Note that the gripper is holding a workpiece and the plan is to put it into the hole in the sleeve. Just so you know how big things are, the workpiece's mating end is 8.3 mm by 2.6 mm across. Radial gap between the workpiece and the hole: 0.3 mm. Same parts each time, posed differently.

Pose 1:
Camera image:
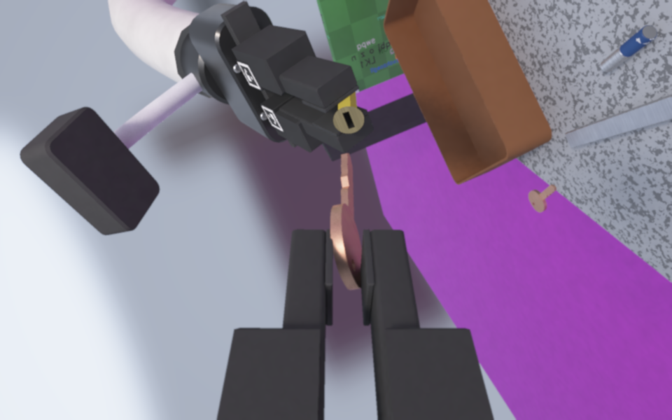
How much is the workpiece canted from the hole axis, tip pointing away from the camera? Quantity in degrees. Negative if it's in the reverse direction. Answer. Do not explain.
-3.3
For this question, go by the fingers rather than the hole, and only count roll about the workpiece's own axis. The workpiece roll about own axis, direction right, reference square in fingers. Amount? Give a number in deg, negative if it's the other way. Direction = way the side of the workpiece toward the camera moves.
-17.7

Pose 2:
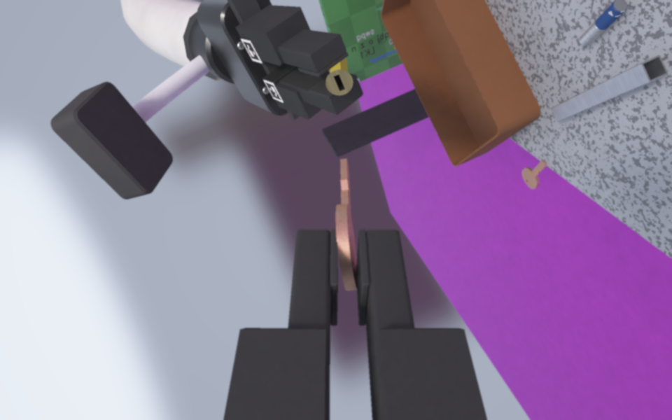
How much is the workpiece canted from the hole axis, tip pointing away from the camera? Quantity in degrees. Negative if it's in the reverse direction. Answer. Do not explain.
-0.1
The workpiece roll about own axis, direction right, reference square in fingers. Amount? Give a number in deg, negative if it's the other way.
-9.3

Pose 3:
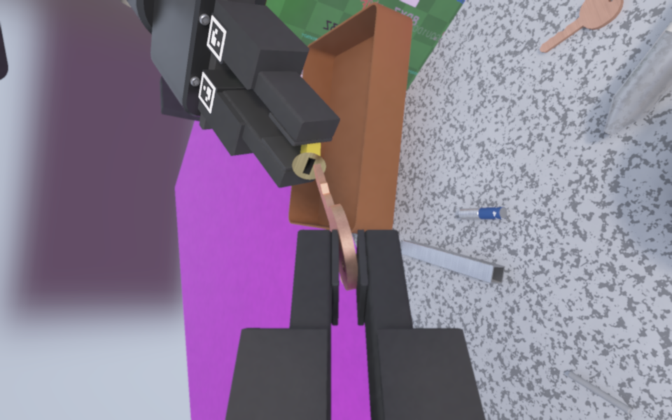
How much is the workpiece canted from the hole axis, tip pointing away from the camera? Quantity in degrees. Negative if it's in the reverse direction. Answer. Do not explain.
3.4
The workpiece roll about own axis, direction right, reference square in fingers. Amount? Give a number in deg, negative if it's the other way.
-4.3

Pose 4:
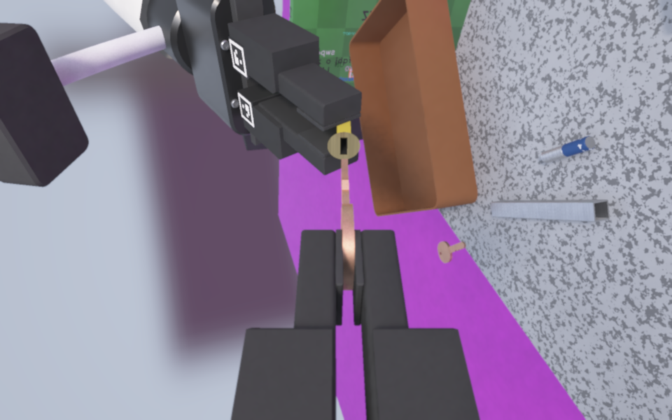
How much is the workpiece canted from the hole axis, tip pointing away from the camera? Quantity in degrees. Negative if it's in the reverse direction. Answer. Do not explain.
0.0
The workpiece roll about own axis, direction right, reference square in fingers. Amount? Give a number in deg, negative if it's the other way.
0.0

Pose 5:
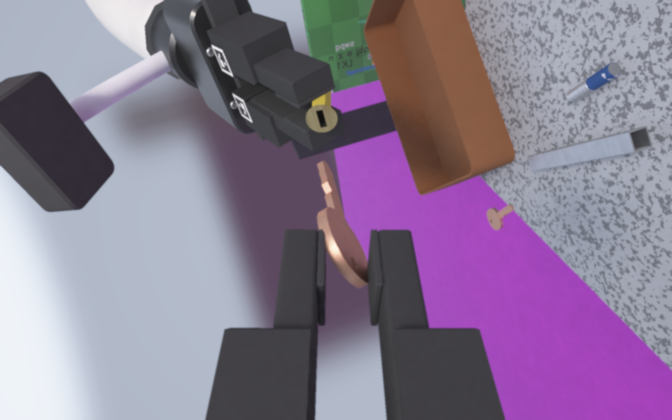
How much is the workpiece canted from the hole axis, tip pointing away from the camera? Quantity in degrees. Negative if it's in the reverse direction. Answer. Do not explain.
1.2
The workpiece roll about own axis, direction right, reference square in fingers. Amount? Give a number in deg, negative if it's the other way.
-31.8

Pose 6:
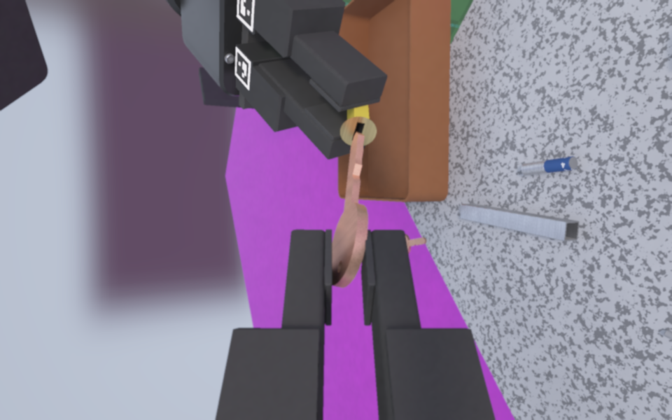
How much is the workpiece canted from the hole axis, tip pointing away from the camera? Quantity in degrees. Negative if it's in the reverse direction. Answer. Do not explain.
-13.1
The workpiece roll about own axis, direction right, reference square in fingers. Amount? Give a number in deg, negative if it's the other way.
17.9

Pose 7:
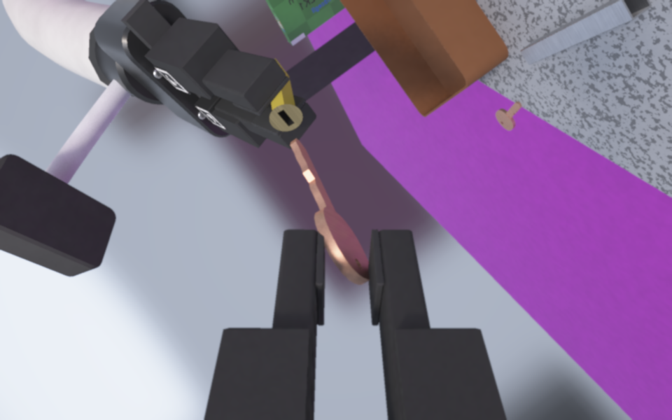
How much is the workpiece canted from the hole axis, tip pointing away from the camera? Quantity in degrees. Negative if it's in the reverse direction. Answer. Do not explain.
-10.0
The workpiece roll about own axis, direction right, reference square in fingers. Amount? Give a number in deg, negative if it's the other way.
-27.8

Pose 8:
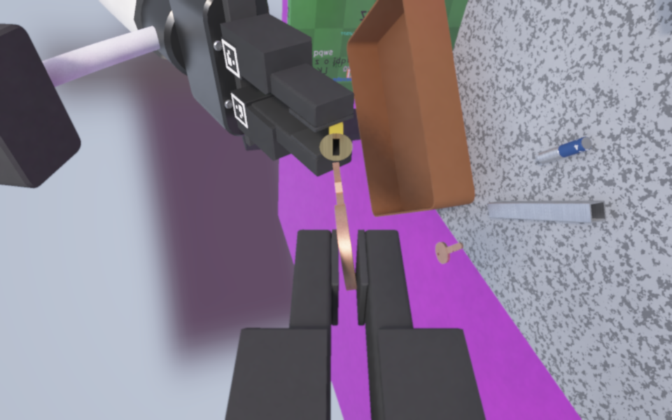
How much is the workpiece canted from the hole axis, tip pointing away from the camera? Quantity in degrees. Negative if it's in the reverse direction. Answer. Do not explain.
2.2
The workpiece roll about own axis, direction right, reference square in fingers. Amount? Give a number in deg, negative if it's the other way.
-7.7
